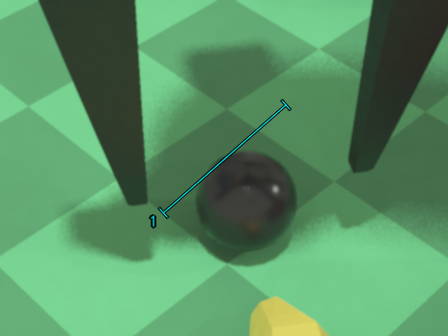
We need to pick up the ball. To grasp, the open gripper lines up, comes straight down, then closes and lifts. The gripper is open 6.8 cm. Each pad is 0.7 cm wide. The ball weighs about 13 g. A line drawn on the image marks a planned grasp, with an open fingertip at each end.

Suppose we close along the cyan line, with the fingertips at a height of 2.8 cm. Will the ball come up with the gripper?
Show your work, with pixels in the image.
Open fingertips: [163, 212] and [285, 105]
Way in: clear.
The fingers overlap it by 0.5 cm from their tips.
They meet a corner or a slope.
That's too steep for friction to hold.
Answer: No
